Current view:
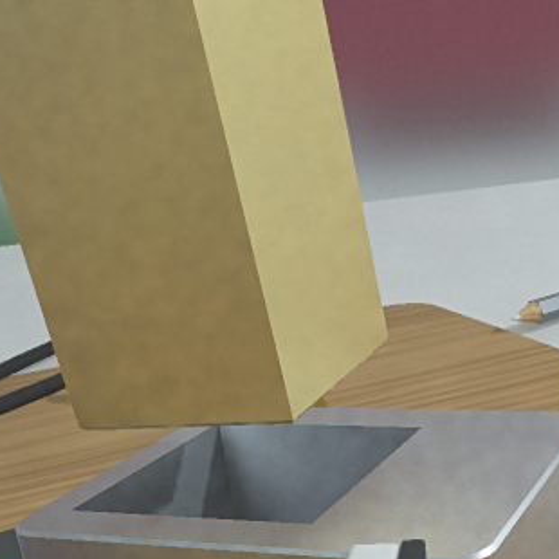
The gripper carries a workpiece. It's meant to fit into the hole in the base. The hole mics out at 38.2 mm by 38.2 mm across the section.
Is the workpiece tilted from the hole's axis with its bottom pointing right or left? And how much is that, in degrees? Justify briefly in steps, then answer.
Bottom at (244, 385)
50 mm back along its center line: (155, 34)
If it were straight, that would be at (184, 31)
The difference has a component of 28.8 px left
At about 7.72 px/mm, that's 28.8 / 7.72 = 3.7 mm
Its tail end leans asin(3.7 / 50) = 4° that way, so its bottom points right
Answer: Right, 4°
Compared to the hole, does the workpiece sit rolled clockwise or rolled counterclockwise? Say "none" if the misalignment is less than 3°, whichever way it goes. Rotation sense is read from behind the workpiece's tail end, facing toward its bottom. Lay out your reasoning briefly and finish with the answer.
Across its bottom, its midline runs from (153, 389) to (341, 380)
Matched to the hole, that would run from (154, 388) to (340, 381)
So it's rolled about 2° counterclockwise
Answer: none
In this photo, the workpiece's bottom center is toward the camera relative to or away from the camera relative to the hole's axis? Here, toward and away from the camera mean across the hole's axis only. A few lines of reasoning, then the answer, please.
Bottom at (244, 385), hole at (258, 466)
Gap along the axis ≈ 12.0 mm
Pushed straight in, it lands at (257, 459)
Its miss has a component of 6.7 px away from the camera
Scale that way ≈ 2.11 px/mm
Offset = 6.7 / 2.11 = 3.2 mm
Answer: Away
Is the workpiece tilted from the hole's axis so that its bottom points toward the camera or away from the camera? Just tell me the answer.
Away
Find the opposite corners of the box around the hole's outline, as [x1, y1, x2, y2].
[70, 422, 421, 524]
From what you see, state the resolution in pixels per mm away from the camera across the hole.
2.1
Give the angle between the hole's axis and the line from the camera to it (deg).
71°
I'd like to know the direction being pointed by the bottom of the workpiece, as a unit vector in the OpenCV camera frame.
[0.14, 0.92, 0.37]
